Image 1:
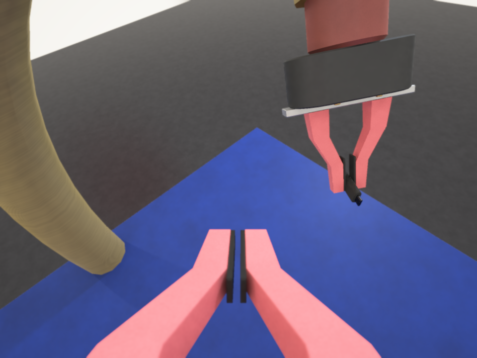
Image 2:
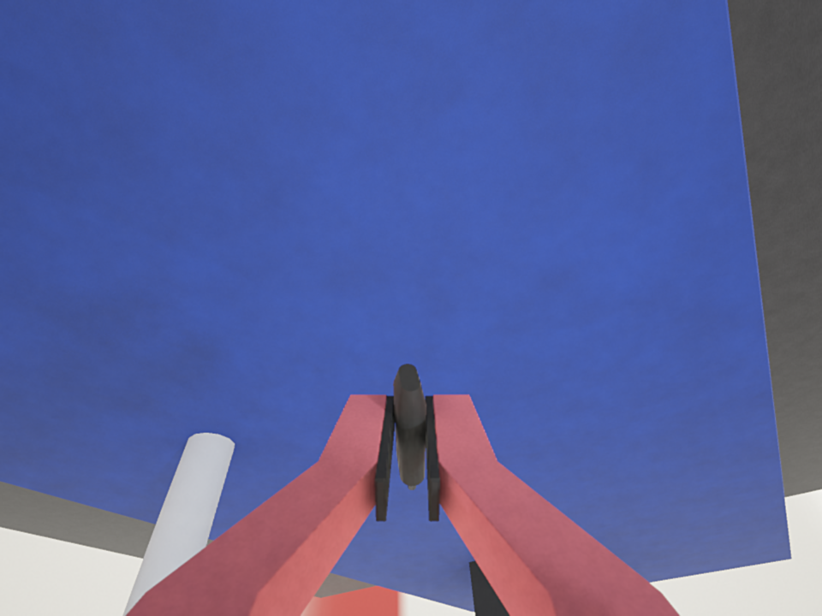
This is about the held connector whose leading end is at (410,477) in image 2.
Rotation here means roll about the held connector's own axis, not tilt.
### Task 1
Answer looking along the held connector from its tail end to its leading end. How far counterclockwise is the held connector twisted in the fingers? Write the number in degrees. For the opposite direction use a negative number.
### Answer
+10
